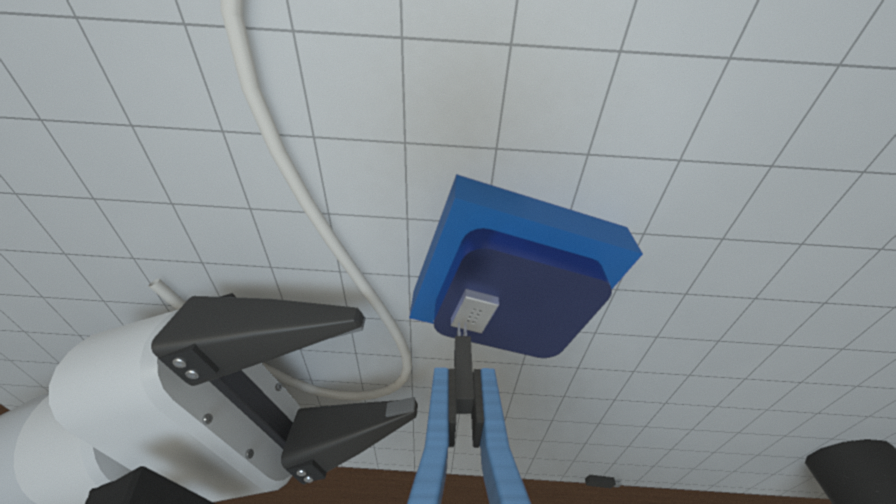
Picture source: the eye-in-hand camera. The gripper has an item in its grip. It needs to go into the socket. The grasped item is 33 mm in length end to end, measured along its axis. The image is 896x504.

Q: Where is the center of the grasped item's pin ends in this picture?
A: (461, 329)
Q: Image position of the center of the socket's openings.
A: (474, 316)
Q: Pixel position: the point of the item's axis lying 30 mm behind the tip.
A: (464, 399)
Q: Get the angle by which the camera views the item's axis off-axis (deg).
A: 53°
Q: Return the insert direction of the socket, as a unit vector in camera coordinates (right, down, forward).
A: [0.04, -0.63, 0.77]
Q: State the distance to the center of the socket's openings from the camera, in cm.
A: 15.3 cm
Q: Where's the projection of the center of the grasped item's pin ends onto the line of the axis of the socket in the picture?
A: (474, 326)
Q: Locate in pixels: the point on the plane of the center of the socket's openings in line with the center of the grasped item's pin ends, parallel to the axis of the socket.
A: (461, 318)
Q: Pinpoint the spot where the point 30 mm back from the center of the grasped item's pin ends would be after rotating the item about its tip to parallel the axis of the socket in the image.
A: (460, 398)
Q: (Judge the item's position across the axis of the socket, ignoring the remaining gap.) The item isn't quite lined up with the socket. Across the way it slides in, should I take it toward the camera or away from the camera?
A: toward
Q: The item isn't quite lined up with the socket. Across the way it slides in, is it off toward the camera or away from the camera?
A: away
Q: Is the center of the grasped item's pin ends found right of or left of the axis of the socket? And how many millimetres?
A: left, 5 mm
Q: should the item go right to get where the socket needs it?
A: yes
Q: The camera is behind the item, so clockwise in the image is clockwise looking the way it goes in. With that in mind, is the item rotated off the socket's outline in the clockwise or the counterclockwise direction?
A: It's rotated off in the counterclockwise direction.
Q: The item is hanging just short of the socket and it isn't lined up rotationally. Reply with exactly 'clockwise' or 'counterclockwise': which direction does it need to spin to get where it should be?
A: clockwise
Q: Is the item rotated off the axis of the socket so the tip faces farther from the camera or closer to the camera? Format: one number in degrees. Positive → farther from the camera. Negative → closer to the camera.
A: -1
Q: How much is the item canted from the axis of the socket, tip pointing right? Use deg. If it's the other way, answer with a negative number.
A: -2
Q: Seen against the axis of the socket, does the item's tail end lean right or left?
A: right
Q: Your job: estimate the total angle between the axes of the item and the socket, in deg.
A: 3°
